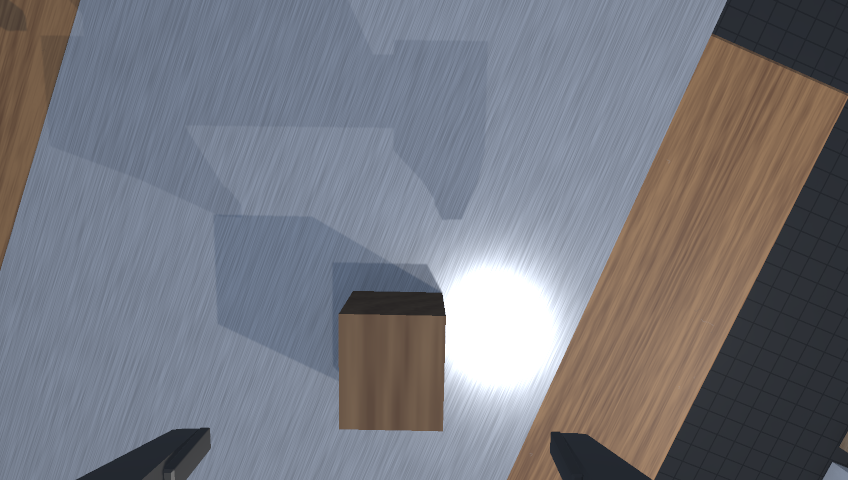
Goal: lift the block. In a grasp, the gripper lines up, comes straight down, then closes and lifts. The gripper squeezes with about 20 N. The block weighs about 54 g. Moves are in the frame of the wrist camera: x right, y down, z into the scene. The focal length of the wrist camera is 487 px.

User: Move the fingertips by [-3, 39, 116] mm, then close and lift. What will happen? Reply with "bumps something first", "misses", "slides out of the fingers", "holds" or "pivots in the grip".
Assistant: misses

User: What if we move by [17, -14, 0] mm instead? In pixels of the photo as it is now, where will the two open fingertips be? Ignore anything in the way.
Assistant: [279, 381] and [618, 385]

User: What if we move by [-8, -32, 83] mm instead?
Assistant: [279, 279] and [479, 281]
